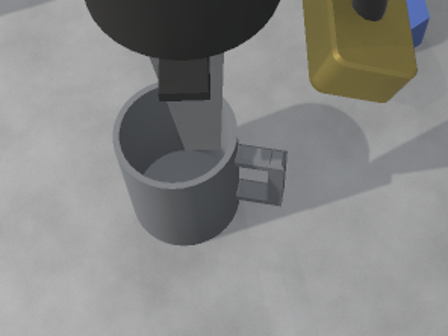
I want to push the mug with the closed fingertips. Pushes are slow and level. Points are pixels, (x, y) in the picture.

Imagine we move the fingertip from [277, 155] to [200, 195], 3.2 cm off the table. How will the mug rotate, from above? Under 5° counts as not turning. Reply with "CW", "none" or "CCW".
CW
